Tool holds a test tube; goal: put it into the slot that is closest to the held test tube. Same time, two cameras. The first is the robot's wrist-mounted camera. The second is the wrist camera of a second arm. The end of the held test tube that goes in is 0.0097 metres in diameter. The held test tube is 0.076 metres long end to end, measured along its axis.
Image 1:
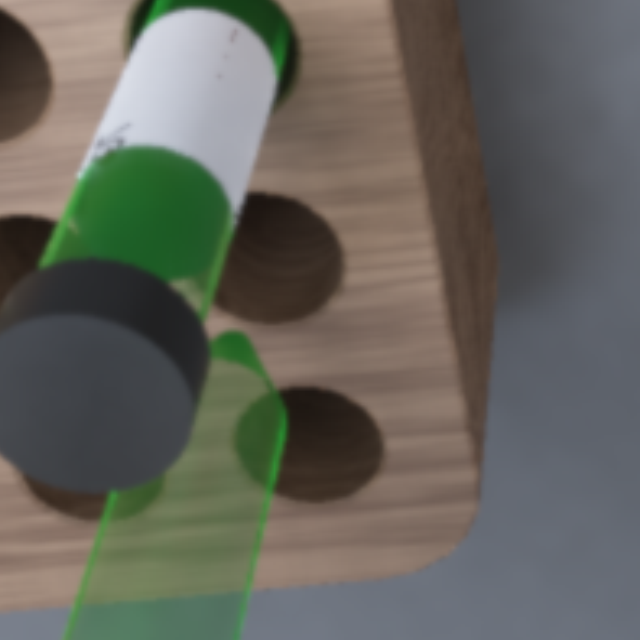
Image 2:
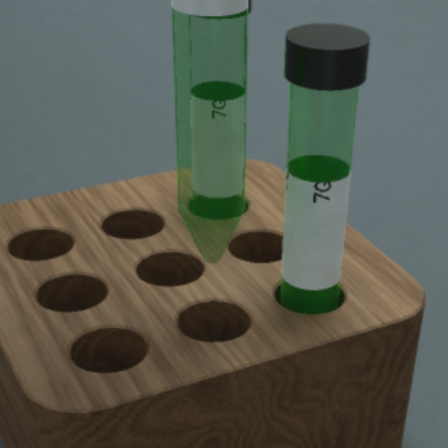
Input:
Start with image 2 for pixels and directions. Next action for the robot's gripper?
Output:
It's lined up and straight, so guide it straight in.
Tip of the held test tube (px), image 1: (234, 343)
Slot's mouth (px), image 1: (263, 262)
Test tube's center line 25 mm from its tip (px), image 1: (169, 578)
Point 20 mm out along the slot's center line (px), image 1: (221, 422)
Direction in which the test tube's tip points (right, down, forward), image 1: [-0.01, -0.54, 0.84]
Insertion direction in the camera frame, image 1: [-0.02, -0.55, 0.84]
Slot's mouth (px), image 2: (214, 319)
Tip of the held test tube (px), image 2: (212, 259)
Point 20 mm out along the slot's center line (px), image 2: (213, 206)
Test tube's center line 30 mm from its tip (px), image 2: (210, 63)
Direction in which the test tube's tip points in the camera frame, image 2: [-0.02, 0.79, 0.61]
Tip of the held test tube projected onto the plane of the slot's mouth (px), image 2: (212, 317)
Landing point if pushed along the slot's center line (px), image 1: (256, 262)
